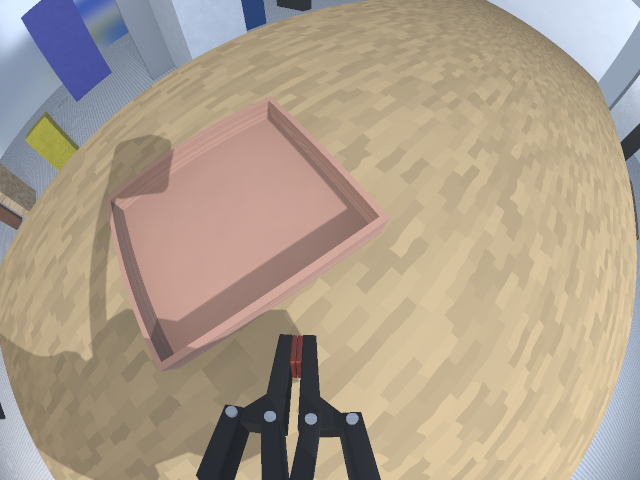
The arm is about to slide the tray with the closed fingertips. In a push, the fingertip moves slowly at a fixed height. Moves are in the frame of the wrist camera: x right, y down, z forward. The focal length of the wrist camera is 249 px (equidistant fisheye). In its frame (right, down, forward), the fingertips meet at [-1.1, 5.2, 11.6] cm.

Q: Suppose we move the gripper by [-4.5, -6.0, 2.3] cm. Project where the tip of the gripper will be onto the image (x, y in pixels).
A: [225, 225]

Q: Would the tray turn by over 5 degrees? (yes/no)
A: no
